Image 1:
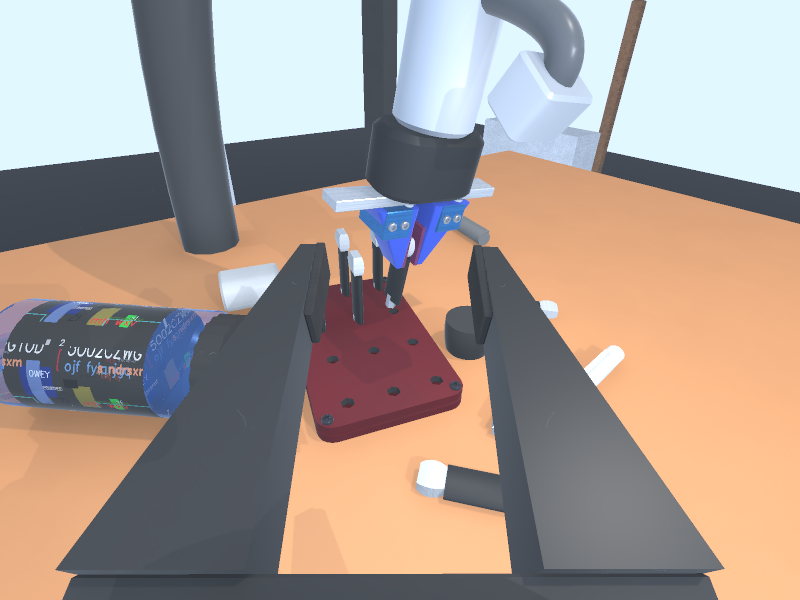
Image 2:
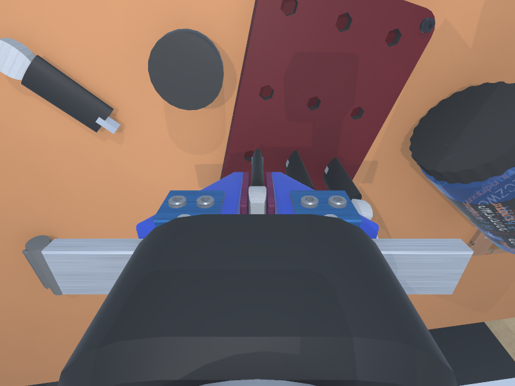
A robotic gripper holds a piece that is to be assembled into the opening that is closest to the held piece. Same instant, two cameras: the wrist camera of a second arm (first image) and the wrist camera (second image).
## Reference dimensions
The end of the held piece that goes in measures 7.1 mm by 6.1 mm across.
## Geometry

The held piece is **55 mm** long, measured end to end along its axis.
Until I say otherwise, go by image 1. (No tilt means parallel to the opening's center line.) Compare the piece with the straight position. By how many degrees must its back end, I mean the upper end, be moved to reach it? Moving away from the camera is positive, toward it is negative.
+4.5°
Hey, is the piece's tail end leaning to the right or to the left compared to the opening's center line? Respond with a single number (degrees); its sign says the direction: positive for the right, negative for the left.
9.6
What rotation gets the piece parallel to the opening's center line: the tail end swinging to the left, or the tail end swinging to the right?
Left
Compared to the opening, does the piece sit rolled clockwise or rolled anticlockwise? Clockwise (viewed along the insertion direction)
Anticlockwise
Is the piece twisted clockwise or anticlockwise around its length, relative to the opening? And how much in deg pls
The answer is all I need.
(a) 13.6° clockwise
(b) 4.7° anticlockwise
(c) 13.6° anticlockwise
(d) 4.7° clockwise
c
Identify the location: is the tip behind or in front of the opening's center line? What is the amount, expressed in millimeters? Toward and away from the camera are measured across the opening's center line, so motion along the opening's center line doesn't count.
In front, 3.0 mm
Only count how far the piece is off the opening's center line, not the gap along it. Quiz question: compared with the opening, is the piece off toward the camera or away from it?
Toward it
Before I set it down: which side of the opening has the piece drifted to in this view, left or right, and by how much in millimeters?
Left, 2.3 millimeters
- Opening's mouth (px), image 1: [393, 311]
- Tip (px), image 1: [390, 305]
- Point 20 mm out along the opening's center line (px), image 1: [393, 286]
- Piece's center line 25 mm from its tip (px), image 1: [396, 275]
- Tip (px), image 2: [257, 159]
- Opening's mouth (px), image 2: [250, 156]
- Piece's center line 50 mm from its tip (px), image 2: [257, 208]
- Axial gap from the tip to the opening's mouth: 6.8 mm
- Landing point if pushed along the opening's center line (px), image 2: [256, 153]
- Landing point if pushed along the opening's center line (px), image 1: [390, 313]
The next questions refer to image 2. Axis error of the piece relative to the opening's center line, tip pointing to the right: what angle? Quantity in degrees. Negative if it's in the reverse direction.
4.2
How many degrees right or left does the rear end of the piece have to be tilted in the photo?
4.2° right.
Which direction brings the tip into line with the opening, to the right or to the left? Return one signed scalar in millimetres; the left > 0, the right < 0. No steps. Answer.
3.7
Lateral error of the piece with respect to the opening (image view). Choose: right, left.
Right
